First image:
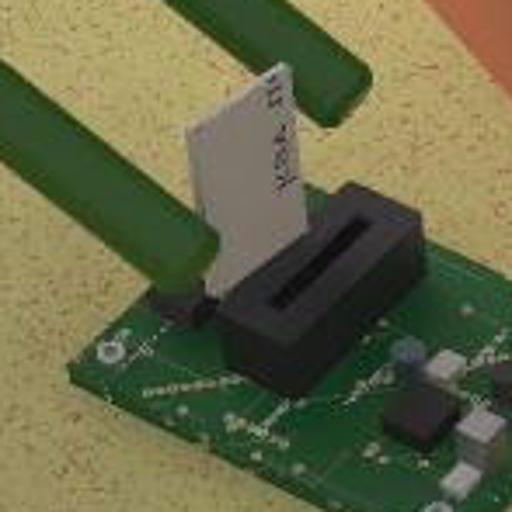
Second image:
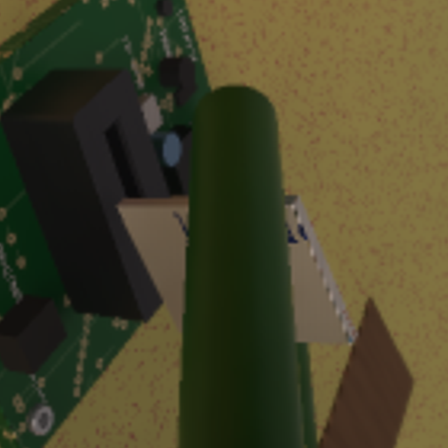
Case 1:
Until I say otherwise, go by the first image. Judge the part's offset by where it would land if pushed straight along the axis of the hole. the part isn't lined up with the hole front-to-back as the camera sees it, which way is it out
forward, toward the camera

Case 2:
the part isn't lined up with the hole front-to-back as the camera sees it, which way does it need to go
back, away from the camera

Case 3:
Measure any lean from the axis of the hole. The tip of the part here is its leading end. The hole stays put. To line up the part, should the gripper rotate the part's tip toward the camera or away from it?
Rotate the tip 10° away from the camera.

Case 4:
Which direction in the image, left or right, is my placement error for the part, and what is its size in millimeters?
Left, 10.1 mm
